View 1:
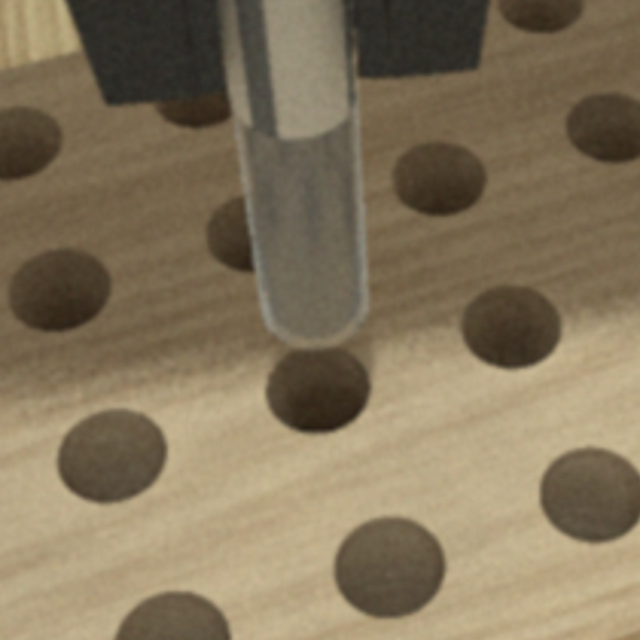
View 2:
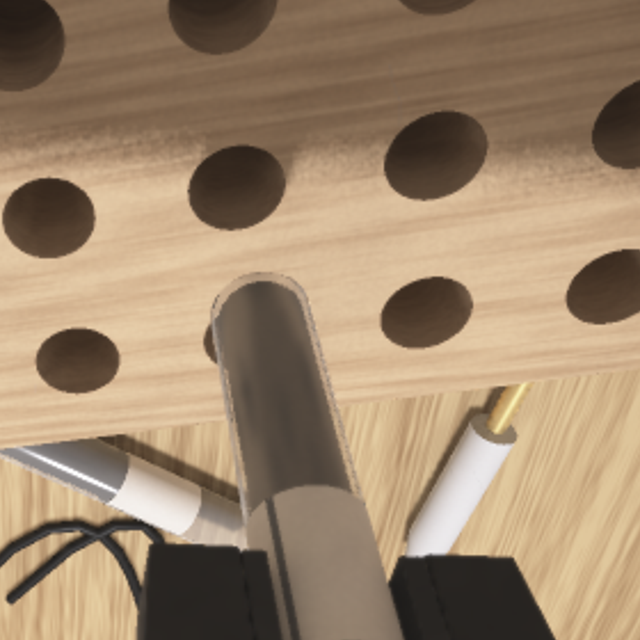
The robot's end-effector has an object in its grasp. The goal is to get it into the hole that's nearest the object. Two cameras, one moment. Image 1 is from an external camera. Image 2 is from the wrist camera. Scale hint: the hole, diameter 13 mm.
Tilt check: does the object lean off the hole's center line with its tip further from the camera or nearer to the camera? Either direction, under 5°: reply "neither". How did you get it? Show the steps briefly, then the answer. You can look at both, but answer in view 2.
If it were straight, the object would be seen about 37° from end-on
It's seen about 37° from end-on
Its rear end leans 37 - 37 = 0°
Final answer: neither

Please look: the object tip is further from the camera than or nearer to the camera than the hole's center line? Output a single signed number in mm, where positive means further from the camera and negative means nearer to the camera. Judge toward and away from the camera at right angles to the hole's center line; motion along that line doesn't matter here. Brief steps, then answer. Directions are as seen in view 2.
View 2: tip at [258, 307], hole at [236, 189]
View 1: tip at [315, 309], hole at [318, 388]
Let g be the gap along the axis, d the offset away from view 2's camera, and s the offset to the right in view 2
s ≈ -0.6 mm
In view 2 it looks 14.5 mm out along the axis: 0.52 g + 0.85 d = 14.5
In view 1 it looks 8.9 mm out along the axis: 0.52 g - 0.8 d + 0.3 s = 8.9
Solving: g = 22.5 mm, d = 3.3 mm
Final answer: 3.3
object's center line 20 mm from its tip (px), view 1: [304, 198]
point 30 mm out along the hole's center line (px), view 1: [303, 244]
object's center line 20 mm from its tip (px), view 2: [282, 416]
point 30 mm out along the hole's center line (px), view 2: [266, 323]
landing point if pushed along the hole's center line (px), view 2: [236, 211]
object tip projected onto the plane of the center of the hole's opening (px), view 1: [326, 411]
